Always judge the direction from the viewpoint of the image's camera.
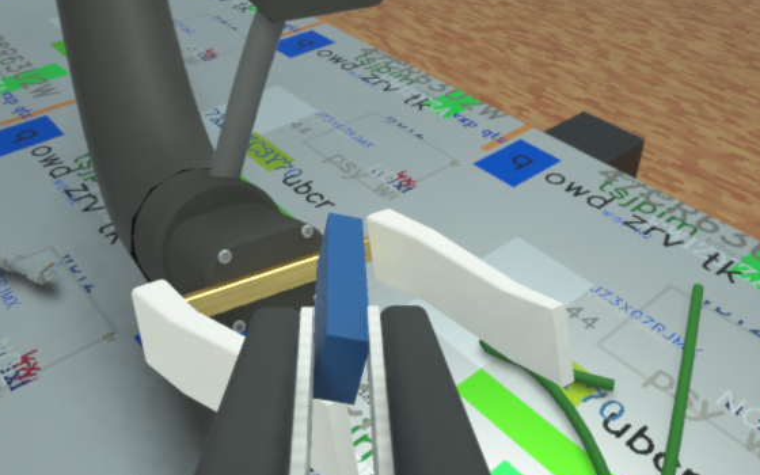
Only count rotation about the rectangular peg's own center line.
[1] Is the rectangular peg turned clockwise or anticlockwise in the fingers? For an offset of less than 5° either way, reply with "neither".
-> clockwise
